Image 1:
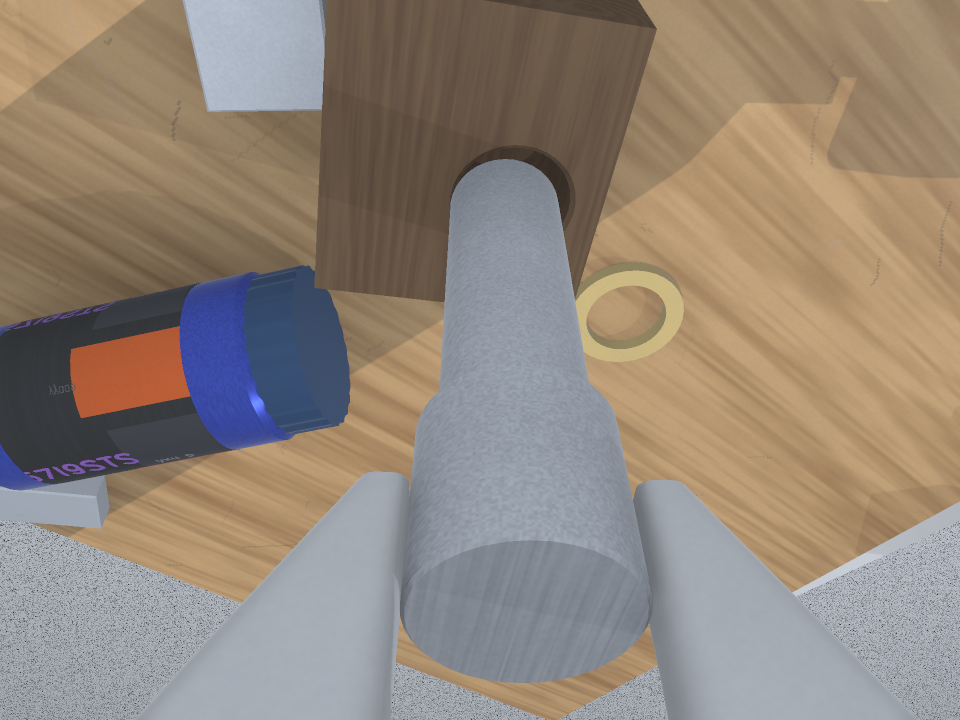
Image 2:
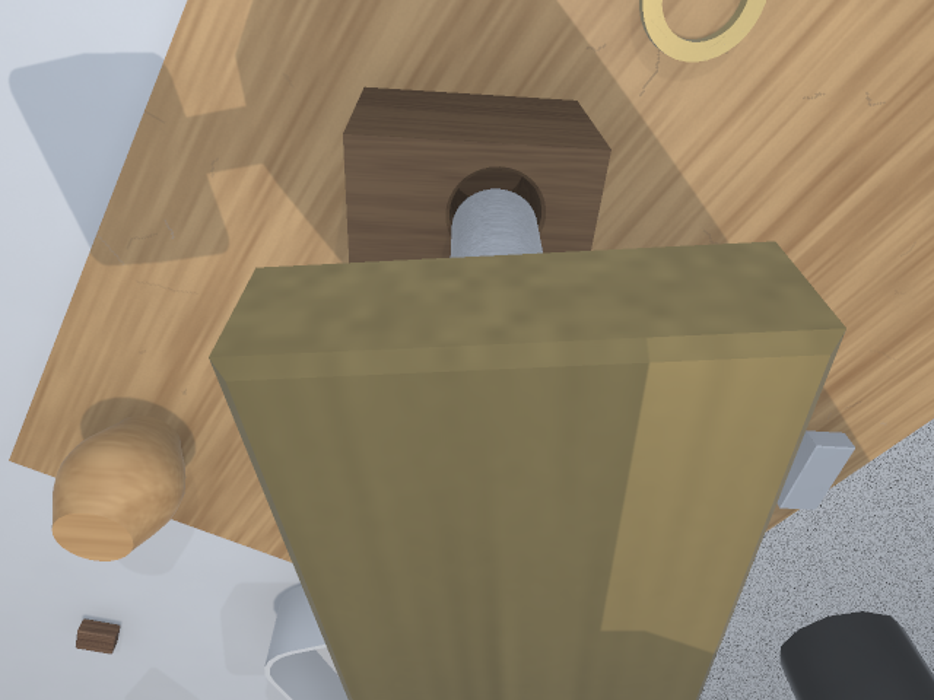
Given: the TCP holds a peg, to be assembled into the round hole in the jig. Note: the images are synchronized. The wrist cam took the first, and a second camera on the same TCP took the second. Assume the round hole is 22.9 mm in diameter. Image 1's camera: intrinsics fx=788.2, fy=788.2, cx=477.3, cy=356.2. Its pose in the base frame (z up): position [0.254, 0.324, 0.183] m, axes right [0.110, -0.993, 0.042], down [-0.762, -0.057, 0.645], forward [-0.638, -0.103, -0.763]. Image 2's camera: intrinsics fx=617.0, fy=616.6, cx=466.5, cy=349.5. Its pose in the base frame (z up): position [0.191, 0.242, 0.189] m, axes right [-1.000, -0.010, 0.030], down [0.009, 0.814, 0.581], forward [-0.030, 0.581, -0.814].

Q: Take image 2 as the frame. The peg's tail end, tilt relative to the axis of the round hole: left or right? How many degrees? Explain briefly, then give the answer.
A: Tip at (494, 229)
10 mm back along its center line: (495, 249)
If it were straight, that would be at (497, 247)
The difference has a component of 1.7 px left
At about 4.34 px/mm, that's 1.7 / 4.34 = 0.4 mm
Its tail end leans asin(0.4 / 10) = 2° that way, so its tip points right
So: left, 2°

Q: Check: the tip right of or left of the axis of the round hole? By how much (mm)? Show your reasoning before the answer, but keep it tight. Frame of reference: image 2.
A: Tip at (494, 229), round hole at (495, 216)
Gap along the axis ≈ 3.3 mm
Pushed straight in, it lands at (493, 223)
Its miss has a component of 3.4 px left
Scale that way ≈ 4.05 px/mm
Offset = 3.4 / 4.05 = 0.8 mm
So: left, 0.8 mm

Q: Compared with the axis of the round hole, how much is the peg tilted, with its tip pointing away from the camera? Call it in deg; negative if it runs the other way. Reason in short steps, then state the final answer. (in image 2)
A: If it were straight, the peg would be seen about 25° from end-on
It's seen about 27° from end-on
Its tail end leans 27 - 25 = 2° farther from the camera, so its tip points closer to the camera
So: -2

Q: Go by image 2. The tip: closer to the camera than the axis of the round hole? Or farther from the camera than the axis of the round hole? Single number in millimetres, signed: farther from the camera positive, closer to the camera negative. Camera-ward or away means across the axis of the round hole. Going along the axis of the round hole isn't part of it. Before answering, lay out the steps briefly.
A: Image 2: tip at (494, 229), round hole at (495, 216)
Image 1: tip at (504, 209), round hole at (512, 204)
Let g be the gap along the axis, d the offset away from image 2's camera, and s the offset to the right in image 2
s ≈ -0.8 mm
In image 2 it looks 3.0 mm out along the axis: 0.4 g + 0.92 d + 0.01 s = 3.0
In image 1 it looks 0.8 mm out along the axis: 0.49 g - 0.08 d + 0.87 s = 0.8
Solving: g = 3.3 mm, d = 1.8 mm
So: 1.8
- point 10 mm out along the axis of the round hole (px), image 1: (516, 230)
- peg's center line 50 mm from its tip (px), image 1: (513, 375)
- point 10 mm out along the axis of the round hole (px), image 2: (498, 233)
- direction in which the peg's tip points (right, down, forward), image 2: [0.00, -0.62, 0.79]
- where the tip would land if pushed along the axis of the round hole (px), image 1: (503, 201)

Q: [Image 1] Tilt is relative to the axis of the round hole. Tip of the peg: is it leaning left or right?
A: Right.

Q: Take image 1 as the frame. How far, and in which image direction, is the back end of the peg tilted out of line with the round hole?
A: 2° to the left
